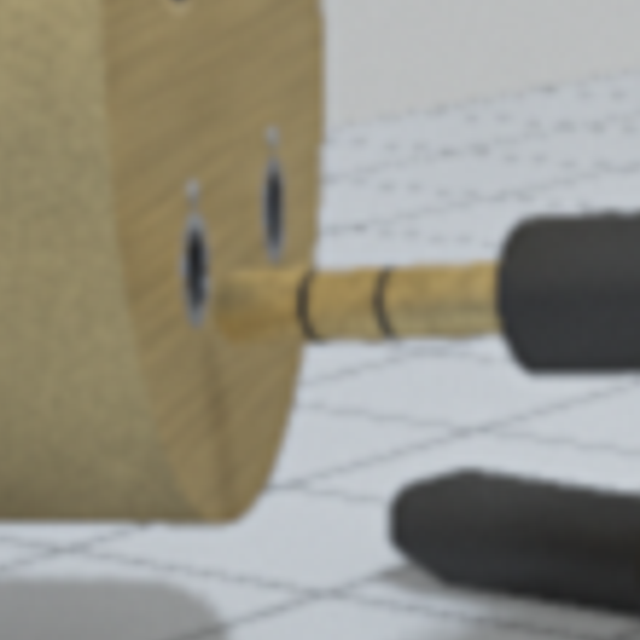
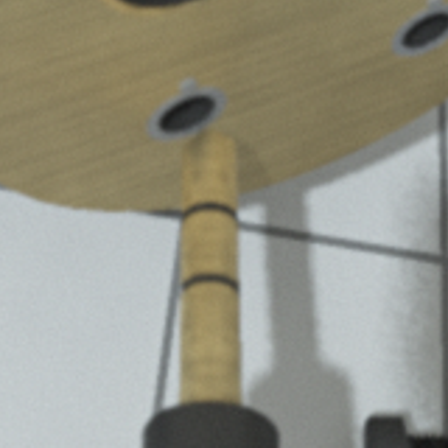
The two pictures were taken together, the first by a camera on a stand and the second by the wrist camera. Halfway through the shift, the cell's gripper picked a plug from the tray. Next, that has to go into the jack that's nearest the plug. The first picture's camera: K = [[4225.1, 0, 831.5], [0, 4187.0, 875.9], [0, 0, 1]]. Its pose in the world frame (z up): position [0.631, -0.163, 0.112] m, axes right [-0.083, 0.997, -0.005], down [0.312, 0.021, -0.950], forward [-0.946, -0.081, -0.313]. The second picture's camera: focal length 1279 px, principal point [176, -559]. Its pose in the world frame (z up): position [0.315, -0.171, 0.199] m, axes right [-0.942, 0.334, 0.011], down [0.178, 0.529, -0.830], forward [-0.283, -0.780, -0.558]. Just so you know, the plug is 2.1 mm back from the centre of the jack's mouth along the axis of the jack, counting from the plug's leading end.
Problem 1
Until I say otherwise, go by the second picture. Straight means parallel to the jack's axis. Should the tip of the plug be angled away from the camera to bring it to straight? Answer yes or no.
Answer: no

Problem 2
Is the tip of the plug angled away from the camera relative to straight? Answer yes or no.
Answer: yes

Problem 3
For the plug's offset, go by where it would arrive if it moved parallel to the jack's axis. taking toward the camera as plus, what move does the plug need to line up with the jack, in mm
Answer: +4 mm

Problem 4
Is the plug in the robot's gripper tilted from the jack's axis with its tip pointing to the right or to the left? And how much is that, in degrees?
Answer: right, 19 degrees

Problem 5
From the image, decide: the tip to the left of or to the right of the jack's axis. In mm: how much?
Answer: right, 1 mm
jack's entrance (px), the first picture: [195, 269]
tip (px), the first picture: [228, 310]
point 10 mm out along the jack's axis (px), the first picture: [313, 270]
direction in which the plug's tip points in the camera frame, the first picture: [-0.90, -0.02, 0.44]
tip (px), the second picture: [209, 142]
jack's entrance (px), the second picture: [186, 114]
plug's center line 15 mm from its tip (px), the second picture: [210, 275]
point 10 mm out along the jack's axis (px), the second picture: [217, 199]
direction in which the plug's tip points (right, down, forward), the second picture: [0.02, -0.46, 0.89]
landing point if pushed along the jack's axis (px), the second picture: [203, 125]
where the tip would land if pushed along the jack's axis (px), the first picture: [203, 310]
